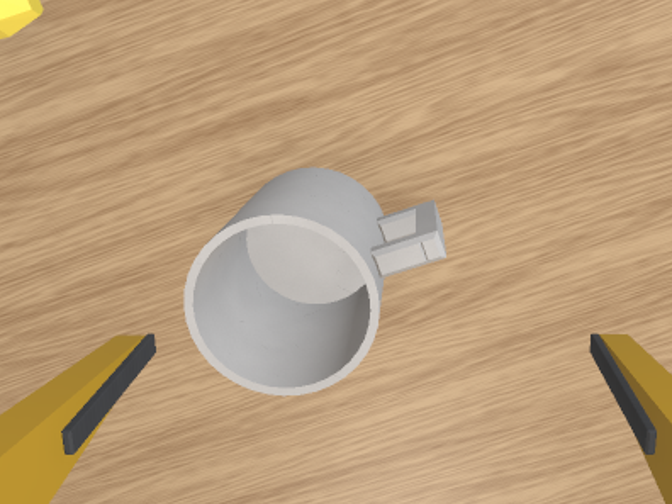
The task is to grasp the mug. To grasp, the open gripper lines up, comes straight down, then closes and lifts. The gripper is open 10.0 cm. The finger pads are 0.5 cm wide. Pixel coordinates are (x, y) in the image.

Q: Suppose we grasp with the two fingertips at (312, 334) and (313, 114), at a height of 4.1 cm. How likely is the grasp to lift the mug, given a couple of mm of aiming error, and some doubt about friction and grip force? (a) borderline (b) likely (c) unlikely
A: c
